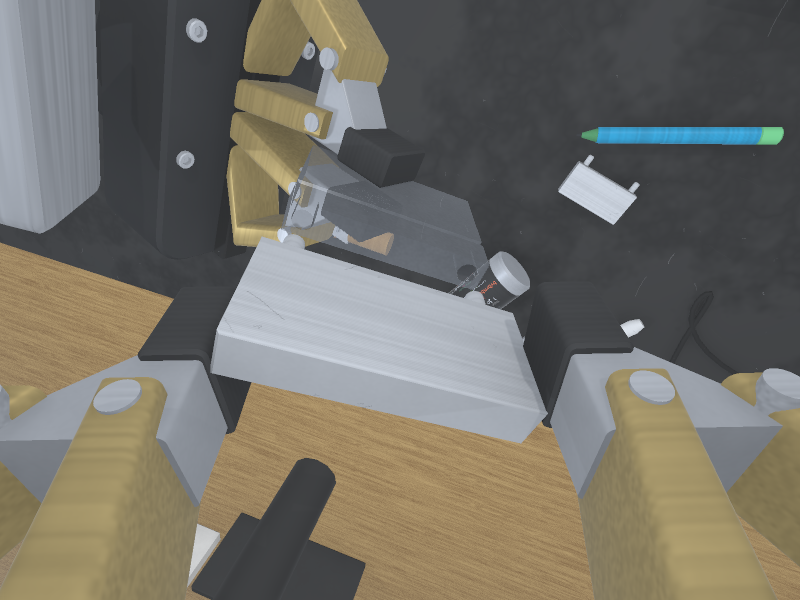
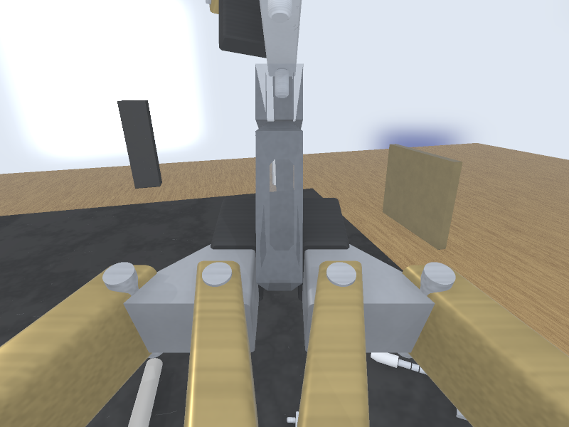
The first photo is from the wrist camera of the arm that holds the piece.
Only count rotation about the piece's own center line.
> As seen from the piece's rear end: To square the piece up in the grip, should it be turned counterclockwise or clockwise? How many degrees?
21.1° counterclockwise
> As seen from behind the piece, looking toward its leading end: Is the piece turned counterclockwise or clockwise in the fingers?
Clockwise
